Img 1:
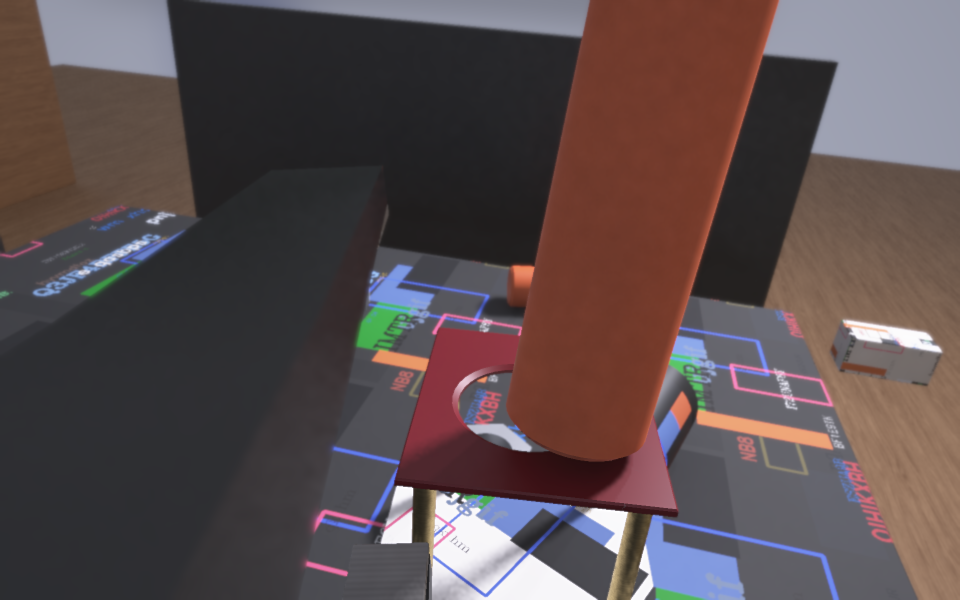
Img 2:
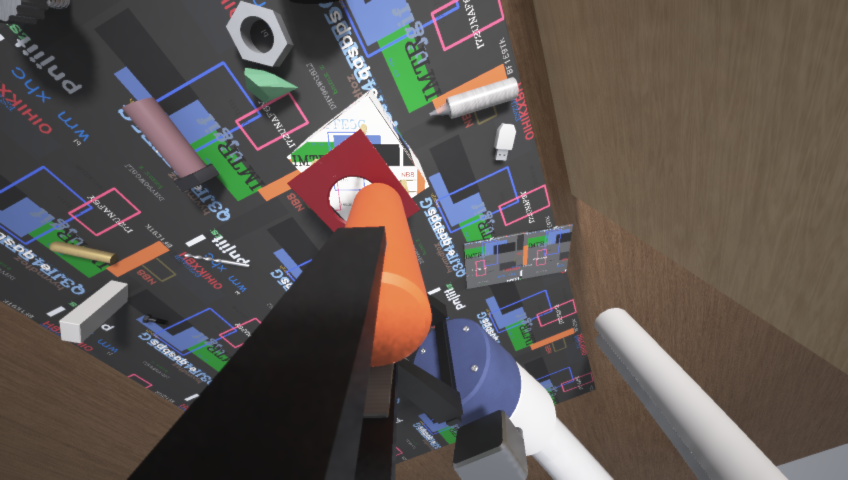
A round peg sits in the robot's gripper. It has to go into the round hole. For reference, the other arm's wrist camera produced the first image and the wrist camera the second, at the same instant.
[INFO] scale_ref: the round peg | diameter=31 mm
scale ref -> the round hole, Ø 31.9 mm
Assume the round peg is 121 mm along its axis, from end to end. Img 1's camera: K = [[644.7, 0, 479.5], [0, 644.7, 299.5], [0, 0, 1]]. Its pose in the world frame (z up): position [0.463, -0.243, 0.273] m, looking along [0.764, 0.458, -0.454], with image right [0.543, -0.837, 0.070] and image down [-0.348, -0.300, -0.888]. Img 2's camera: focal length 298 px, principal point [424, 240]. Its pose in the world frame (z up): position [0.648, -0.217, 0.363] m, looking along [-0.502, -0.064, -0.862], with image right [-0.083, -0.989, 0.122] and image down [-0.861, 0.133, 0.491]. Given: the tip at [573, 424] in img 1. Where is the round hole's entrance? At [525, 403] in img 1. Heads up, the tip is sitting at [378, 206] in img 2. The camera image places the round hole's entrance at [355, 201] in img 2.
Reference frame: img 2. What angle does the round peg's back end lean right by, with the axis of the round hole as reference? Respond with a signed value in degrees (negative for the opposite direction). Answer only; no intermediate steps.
-1
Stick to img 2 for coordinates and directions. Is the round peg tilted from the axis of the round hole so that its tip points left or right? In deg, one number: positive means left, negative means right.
-1
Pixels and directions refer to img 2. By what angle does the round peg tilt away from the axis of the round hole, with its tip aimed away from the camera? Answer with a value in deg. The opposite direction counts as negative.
8
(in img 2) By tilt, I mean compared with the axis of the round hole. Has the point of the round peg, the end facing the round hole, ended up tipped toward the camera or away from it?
Away from it
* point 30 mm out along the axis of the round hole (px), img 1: [539, 290]
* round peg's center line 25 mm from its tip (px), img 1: [599, 321]
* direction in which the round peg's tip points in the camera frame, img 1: [-0.16, 0.92, 0.36]
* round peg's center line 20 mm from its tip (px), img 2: [377, 215]
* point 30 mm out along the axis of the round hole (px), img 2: [350, 222]
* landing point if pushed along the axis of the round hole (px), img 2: [378, 204]
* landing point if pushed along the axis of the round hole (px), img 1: [571, 436]
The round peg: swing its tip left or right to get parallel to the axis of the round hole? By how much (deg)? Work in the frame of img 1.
4° right
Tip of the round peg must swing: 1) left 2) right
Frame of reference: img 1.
2
